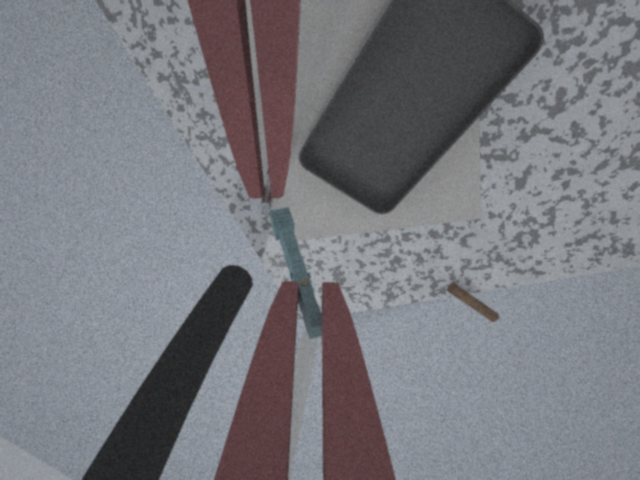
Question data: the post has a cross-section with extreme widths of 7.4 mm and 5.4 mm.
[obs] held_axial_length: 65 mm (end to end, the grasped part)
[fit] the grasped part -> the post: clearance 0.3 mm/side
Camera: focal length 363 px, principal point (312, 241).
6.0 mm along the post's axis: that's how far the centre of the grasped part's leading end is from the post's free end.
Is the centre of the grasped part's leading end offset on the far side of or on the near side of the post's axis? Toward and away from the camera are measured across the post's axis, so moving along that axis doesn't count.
near side
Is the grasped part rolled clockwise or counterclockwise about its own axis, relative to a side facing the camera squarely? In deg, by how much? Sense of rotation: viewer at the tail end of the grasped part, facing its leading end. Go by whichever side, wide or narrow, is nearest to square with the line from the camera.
clockwise, 9.6°
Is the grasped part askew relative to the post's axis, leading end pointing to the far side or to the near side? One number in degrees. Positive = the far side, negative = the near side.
-15.7
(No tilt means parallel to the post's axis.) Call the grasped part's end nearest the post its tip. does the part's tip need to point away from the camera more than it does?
yes
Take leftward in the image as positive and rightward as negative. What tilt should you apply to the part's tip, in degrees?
-21.3°
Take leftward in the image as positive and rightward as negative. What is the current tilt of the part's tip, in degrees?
21.3°
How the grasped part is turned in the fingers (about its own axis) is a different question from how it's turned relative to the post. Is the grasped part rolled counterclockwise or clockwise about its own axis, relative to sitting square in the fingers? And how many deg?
clockwise, 2.3°
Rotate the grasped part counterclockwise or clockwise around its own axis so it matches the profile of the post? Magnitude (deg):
counterclockwise, 2.0°
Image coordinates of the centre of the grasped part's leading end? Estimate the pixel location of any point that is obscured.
(279, 215)
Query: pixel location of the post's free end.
(265, 209)
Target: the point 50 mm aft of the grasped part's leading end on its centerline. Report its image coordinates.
(307, 301)
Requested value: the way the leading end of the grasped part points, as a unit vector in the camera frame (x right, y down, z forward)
[-0.29, -0.80, 0.52]
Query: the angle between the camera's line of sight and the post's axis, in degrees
33.2°
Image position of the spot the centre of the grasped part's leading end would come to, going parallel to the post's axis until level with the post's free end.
(280, 209)
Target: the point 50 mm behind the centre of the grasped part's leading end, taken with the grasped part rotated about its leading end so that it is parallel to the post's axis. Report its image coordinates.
(269, 282)
